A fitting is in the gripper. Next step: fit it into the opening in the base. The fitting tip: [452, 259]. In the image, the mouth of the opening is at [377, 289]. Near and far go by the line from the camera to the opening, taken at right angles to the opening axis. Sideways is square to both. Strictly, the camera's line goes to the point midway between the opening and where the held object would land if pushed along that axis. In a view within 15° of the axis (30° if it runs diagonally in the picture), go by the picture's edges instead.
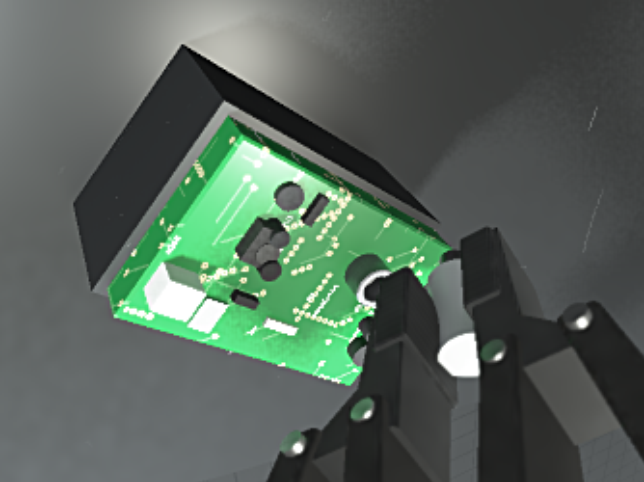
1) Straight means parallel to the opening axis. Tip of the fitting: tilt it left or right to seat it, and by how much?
Left by 23°

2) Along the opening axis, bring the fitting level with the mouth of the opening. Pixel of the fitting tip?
[433, 239]

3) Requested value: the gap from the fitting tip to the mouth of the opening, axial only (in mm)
9

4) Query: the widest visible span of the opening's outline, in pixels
30

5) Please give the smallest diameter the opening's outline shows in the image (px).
21

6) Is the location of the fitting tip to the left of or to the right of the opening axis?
right

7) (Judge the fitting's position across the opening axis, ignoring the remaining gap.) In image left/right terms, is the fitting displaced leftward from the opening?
No

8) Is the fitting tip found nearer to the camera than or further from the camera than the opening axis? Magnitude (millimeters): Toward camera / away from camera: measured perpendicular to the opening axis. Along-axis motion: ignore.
0 mm

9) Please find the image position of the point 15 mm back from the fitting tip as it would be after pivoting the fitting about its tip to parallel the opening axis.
[485, 293]

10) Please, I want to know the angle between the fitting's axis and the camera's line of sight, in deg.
45

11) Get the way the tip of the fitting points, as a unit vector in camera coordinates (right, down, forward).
[-0.12, -0.61, 0.78]
